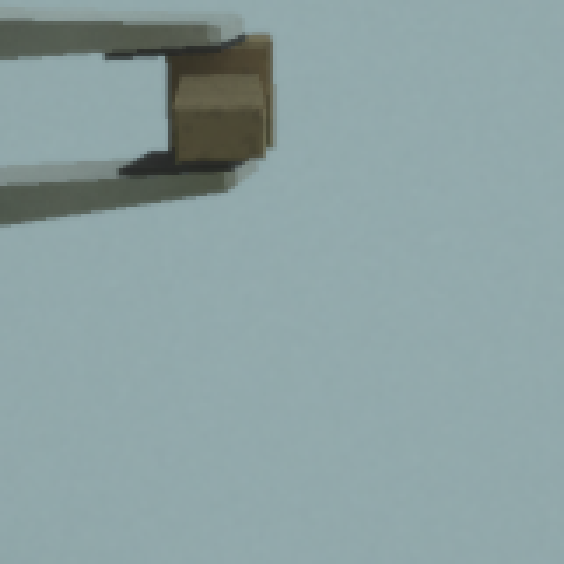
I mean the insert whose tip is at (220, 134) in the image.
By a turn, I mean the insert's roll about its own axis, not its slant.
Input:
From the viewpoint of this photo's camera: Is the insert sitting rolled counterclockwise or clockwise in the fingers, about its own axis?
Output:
clockwise
